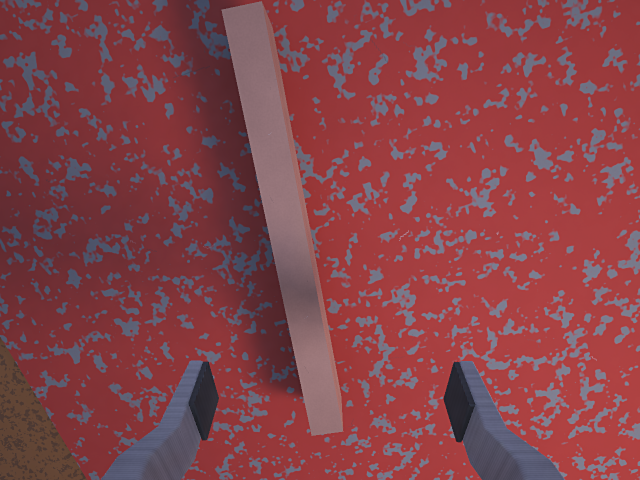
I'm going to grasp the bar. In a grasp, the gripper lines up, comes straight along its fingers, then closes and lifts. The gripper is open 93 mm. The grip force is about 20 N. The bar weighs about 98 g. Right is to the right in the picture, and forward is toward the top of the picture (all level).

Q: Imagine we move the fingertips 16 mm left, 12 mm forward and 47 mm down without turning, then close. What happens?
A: It's held firmly, and lifts cleanly.
